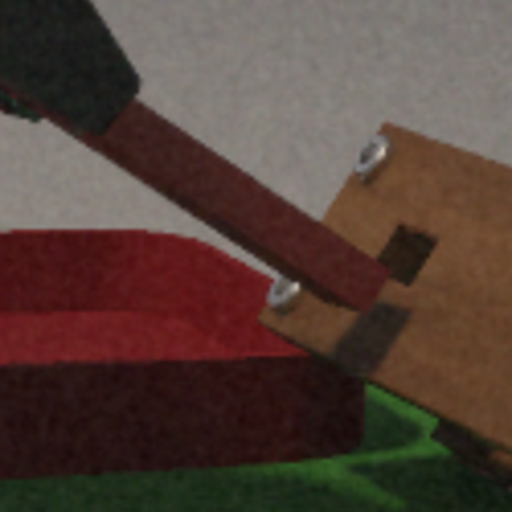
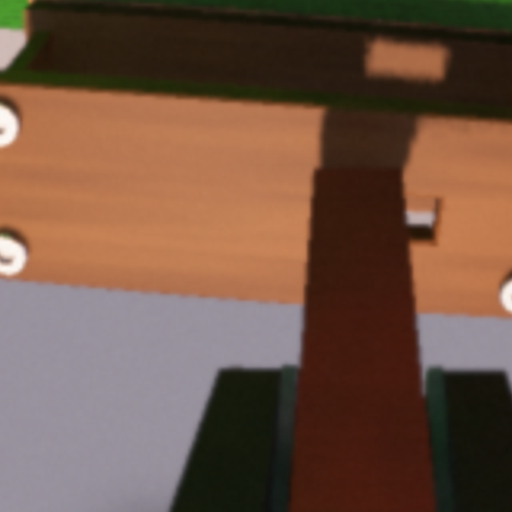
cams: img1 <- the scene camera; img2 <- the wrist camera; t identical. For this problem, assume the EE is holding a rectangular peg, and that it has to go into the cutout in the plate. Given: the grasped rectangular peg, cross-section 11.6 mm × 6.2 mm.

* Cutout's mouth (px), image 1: (401,253)
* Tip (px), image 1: (357,287)
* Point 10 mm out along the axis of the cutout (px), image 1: (344,213)
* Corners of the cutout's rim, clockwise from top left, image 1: (395,222), (437,239), (408,286), (366,267)
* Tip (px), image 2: (357,188)
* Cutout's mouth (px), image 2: (393,218)
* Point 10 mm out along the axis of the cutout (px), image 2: (396,254)
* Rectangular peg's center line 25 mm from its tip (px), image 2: (359,288)
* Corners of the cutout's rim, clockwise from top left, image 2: (351,193), (440,199), (434,242), (347,236)
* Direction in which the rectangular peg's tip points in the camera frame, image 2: [-0.02, -0.41, 0.91]
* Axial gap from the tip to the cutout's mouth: 5.7 mm
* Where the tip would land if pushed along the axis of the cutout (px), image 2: (357,169)
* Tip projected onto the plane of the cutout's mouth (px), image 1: (391,309)
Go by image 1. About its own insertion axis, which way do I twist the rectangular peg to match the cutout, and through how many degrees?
Clockwise, through 4.6 degrees.
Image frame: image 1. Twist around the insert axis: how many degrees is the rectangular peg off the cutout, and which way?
4.6°, counterclockwise
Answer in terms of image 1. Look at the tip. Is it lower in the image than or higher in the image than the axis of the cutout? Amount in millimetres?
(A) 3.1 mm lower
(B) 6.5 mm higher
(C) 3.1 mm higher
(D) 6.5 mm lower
D
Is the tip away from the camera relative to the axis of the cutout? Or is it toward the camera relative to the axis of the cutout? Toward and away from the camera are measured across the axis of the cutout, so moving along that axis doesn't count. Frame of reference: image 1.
Toward
